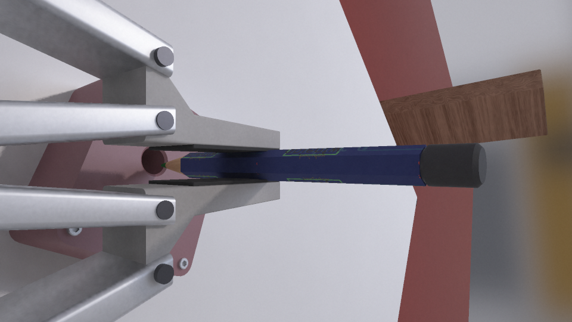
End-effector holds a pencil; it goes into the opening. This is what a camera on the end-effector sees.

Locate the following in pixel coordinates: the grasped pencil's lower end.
(161, 165)
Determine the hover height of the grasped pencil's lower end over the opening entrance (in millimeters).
0 mm
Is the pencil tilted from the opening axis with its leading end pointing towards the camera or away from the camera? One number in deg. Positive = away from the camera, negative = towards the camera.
6
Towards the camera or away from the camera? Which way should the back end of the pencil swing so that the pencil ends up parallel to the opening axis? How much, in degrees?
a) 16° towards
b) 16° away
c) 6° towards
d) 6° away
d
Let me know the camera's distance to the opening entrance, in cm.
16.6 cm
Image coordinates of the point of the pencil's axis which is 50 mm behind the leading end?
(246, 165)
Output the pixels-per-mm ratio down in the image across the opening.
2.4
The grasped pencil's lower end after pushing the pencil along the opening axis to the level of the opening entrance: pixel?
(161, 165)
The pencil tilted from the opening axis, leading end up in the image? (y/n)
Yes
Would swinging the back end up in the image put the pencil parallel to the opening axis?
Yes
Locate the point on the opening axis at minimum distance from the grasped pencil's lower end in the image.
(155, 160)
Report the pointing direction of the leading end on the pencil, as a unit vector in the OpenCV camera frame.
[-0.78, 0.00, 0.63]
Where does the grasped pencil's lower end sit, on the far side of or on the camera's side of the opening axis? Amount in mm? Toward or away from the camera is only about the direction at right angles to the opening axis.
Far side, 3 mm
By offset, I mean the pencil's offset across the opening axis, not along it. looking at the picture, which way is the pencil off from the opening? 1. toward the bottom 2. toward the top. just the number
1
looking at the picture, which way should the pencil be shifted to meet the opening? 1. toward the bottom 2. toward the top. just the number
2
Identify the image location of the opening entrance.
(154, 160)
